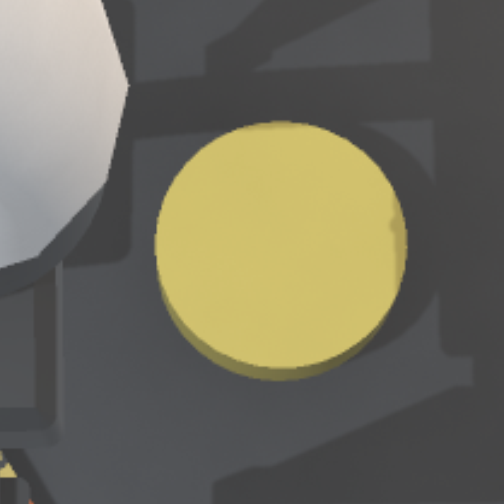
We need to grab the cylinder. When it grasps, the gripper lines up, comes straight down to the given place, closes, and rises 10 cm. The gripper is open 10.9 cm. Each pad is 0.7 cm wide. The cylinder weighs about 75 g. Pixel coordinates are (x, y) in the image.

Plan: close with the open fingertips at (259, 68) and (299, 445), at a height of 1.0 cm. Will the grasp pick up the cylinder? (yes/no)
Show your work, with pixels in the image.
Way in: clear.
The fingers overlap it by 1.2 cm from their tips.
Width at the pads: 6.9 cm
Once gripped, the pads press on it head-on.
Weight: about 75 g
Center of mass: (279, 252), 0.1 cm horizontally from the middle of where it's gripped
The pads can hold that.
Answer: yes
